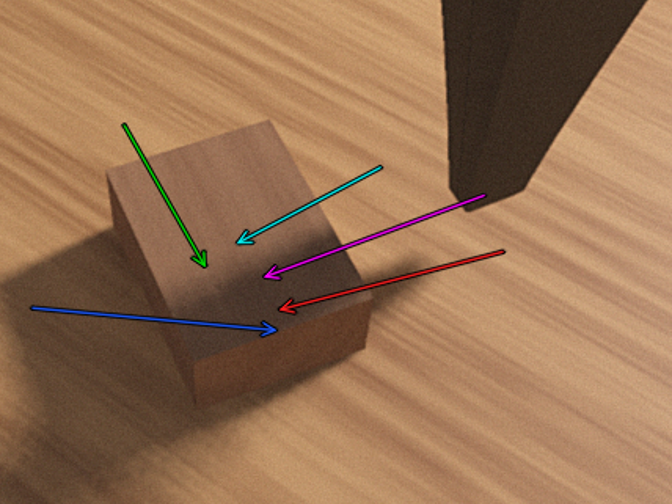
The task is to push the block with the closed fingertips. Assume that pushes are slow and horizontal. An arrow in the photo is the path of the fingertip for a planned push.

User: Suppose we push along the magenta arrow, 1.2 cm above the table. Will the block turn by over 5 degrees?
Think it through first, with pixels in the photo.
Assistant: The push goes from (484, 195) to (265, 276).
In the photo, it goes mostly left.
The center of mass is at (234, 259). Projected to the push's height, it's at (234, 249).
The push's line passes below the center of mass.
Pushing left, below the center of mass, turns it clockwise.
Answer: Yes
